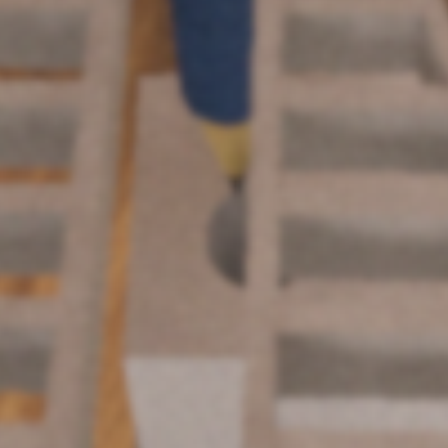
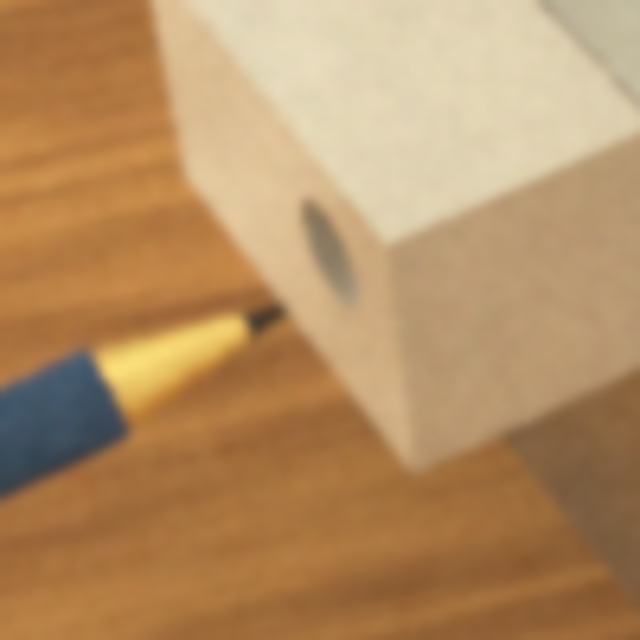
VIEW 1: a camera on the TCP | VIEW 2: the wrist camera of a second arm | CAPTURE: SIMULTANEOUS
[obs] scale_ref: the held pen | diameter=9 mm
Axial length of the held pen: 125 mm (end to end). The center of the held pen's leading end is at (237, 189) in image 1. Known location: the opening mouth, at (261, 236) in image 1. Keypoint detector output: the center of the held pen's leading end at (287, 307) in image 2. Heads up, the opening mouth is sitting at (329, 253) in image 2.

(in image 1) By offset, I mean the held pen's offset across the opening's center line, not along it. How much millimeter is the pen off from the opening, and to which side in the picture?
2.0 mm to the left
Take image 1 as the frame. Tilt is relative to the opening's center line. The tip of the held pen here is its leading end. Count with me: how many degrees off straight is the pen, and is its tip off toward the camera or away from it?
2 degrees, toward the camera.
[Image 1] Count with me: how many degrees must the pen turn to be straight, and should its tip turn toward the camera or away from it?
2 degrees, away from the camera.
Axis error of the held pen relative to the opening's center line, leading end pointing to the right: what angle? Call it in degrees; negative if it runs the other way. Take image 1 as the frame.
0
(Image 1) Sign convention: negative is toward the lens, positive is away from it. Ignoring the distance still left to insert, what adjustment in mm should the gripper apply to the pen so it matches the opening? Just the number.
-2.0
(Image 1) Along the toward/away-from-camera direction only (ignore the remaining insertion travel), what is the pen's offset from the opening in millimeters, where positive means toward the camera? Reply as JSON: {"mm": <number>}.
{"mm": -2.0}
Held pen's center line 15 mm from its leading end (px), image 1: (230, 101)
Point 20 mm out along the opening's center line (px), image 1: (254, 128)
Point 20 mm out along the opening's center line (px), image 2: (129, 342)
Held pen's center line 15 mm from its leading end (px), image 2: (137, 379)
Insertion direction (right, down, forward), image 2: [0.87, -0.42, 0.27]
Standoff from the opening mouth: 5.6 mm
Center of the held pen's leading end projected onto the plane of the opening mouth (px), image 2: (342, 282)
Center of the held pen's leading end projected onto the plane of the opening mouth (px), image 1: (239, 218)
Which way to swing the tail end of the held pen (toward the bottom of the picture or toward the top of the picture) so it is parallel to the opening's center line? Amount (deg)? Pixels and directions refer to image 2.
1° up
